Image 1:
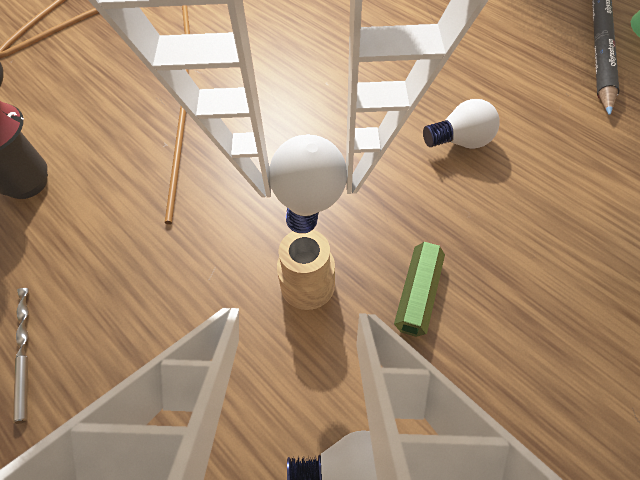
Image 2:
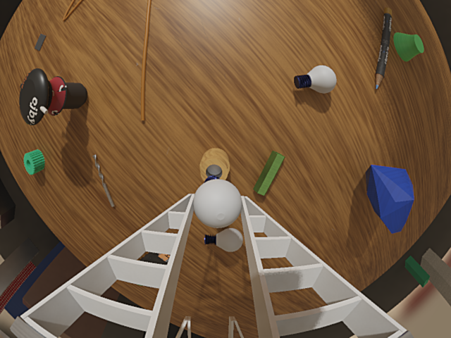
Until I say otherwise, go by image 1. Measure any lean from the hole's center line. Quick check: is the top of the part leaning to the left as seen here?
No.
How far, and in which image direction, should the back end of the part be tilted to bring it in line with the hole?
8° to the left
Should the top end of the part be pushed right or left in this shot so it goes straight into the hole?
Left.
